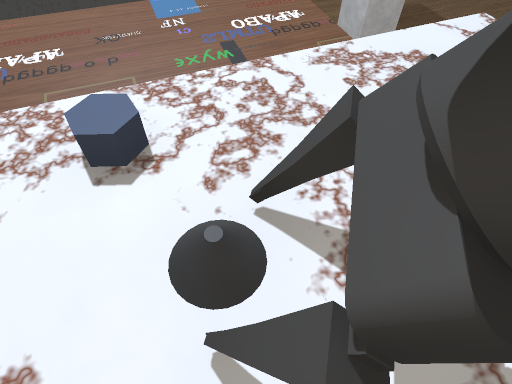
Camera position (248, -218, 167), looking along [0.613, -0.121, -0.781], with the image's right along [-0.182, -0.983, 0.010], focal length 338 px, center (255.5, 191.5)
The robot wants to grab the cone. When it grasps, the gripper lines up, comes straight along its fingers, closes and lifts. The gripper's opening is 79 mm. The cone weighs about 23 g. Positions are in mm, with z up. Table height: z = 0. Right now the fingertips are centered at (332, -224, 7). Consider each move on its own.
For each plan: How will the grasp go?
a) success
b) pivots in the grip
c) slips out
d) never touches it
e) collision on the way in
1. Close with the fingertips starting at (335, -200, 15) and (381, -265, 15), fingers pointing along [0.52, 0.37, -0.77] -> e
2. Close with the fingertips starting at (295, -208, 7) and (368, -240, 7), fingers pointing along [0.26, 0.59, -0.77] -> c
